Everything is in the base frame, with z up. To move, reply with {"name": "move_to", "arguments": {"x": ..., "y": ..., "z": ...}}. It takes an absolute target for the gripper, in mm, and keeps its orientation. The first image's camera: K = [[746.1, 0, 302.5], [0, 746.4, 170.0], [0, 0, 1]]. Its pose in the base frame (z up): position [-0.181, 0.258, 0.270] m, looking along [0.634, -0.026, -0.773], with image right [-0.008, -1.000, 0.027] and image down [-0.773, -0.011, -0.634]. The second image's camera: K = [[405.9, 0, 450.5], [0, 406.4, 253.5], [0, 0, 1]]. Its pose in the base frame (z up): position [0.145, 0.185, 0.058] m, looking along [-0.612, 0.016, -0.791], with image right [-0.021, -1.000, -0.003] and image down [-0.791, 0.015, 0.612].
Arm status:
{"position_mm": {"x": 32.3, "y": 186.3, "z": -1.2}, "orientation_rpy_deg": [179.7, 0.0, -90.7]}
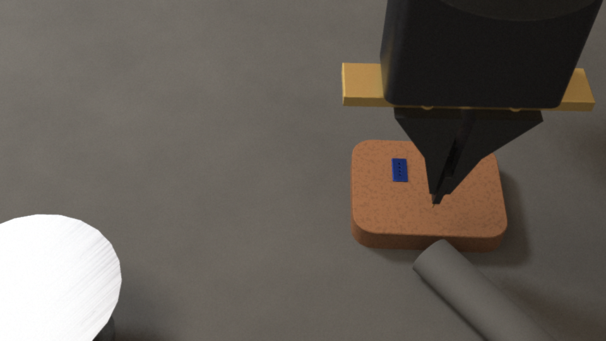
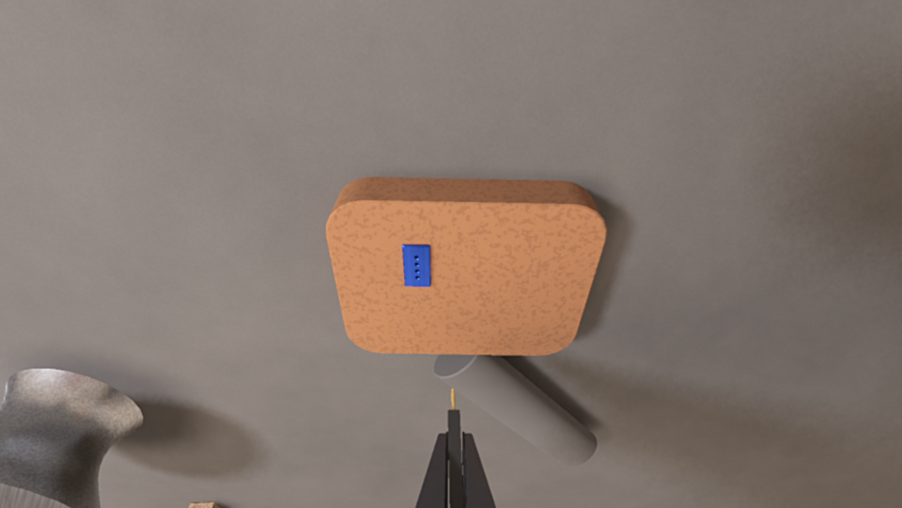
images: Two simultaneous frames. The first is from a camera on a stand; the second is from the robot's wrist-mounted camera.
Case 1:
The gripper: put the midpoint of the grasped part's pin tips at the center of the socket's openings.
{"name": "move_to", "arguments": {"x": 67.0, "y": 196.3, "z": -20.3}}
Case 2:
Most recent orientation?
[179.7, 0.0, -90.7]
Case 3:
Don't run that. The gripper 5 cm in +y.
{"name": "move_to", "arguments": {"x": 32.3, "y": 236.3, "z": -1.2}}
